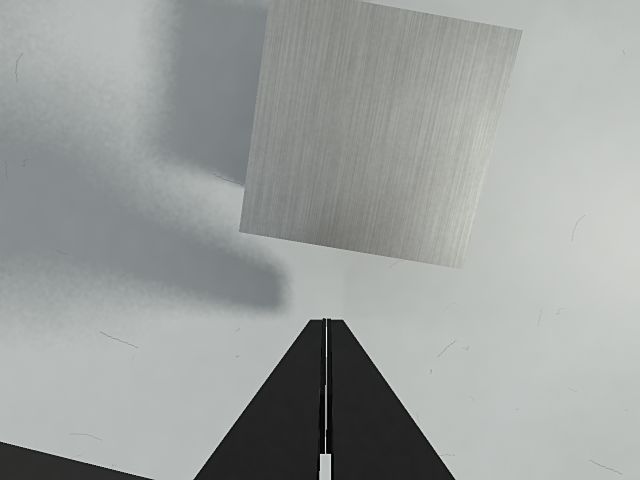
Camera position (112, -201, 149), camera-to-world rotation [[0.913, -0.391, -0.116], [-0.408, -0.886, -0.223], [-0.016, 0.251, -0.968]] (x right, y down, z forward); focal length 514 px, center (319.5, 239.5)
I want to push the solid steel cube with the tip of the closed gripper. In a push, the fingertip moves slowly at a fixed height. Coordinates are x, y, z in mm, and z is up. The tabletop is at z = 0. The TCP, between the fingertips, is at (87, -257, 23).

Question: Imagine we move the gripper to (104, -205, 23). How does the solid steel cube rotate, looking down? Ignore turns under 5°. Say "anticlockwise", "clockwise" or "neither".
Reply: clockwise
